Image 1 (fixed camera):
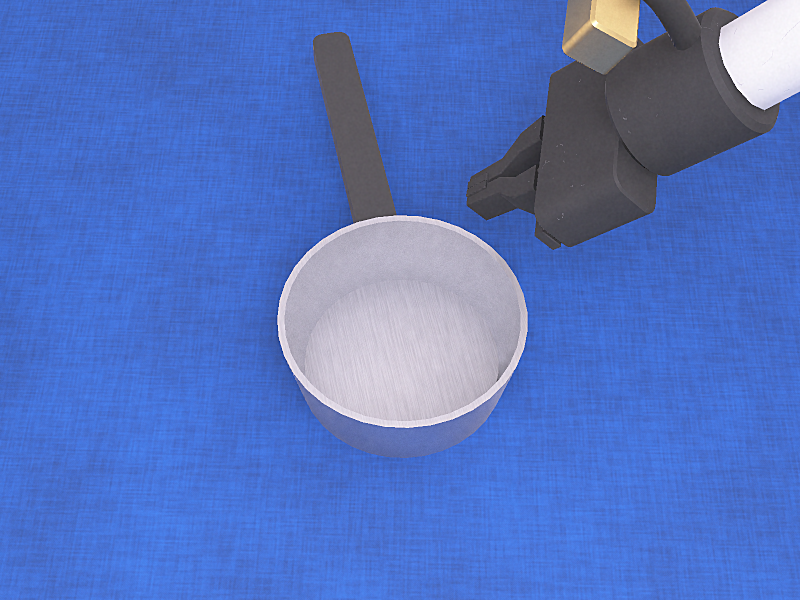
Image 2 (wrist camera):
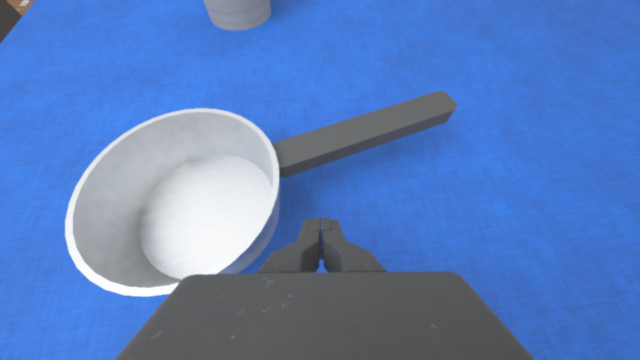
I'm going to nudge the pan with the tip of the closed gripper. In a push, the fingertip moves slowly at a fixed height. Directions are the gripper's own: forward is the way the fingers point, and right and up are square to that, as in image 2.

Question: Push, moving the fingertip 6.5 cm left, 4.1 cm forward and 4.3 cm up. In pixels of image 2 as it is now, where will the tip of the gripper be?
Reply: (230, 151)

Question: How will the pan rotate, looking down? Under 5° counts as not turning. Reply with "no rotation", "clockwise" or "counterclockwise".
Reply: counterclockwise
